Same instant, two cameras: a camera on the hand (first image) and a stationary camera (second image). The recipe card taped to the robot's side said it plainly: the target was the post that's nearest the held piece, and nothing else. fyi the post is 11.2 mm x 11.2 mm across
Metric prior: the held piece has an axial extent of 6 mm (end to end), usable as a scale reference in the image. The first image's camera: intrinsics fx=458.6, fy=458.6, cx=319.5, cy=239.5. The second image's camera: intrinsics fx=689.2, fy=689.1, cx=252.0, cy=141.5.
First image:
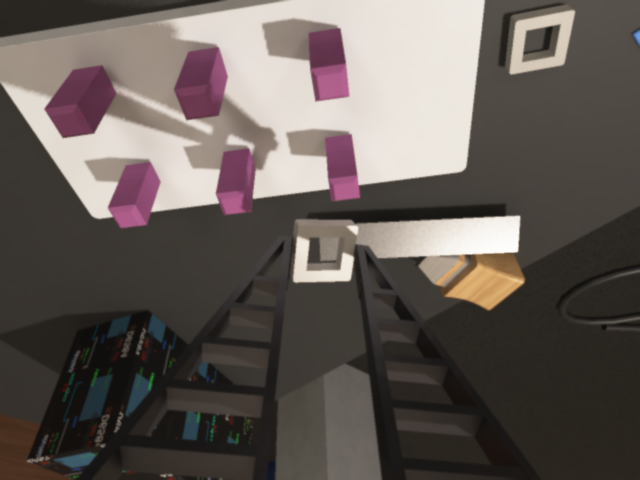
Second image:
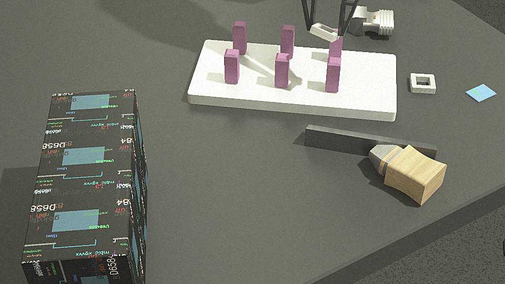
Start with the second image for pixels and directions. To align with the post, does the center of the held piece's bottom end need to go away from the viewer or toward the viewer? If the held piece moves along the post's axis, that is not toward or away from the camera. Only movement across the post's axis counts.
away
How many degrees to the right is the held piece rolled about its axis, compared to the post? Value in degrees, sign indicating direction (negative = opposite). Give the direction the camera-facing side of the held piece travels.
-18
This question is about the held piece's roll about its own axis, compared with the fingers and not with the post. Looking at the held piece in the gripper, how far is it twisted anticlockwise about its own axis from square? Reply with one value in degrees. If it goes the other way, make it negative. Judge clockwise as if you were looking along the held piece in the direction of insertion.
1
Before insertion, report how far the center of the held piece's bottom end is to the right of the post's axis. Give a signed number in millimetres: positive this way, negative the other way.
-10.3
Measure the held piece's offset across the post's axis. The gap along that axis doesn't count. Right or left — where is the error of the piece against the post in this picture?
Left
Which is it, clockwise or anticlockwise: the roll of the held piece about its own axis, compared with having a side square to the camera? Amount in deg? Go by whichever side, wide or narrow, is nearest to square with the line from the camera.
clockwise, 12 degrees
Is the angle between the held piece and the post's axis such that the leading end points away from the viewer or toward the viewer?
toward
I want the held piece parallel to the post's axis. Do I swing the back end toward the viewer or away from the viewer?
toward
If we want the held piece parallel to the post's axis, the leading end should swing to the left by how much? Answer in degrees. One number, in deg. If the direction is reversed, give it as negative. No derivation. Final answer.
-16
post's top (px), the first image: (344, 191)
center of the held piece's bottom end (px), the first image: (320, 247)
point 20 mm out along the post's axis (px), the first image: (348, 228)
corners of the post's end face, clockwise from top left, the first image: (333, 185), (353, 182), (355, 197), (335, 200)
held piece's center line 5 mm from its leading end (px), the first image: (324, 253)
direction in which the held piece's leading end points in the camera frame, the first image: [-0.26, -0.38, 0.89]
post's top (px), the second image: (334, 59)
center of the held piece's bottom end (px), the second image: (323, 35)
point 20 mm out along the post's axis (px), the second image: (336, 39)
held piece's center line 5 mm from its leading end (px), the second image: (326, 30)
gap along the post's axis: 24.6 mm
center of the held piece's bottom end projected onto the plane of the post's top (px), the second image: (321, 60)
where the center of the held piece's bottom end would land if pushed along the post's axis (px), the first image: (318, 200)
